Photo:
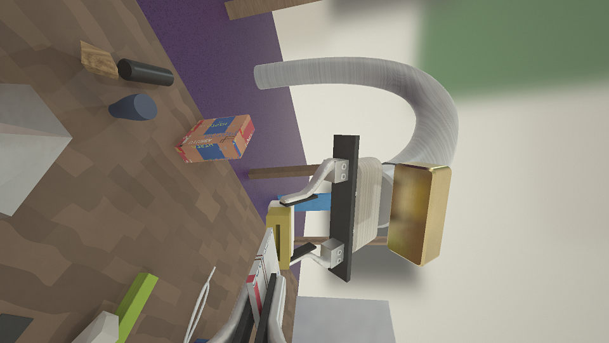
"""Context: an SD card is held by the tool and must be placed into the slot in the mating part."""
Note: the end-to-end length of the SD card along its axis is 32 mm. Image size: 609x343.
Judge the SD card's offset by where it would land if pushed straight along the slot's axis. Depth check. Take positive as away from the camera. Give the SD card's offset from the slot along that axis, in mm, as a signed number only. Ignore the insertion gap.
-15.9
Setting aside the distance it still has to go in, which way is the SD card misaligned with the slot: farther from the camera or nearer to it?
Nearer
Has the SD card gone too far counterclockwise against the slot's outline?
Yes
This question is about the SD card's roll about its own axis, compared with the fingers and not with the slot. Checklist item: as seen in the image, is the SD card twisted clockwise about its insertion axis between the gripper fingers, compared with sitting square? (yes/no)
No
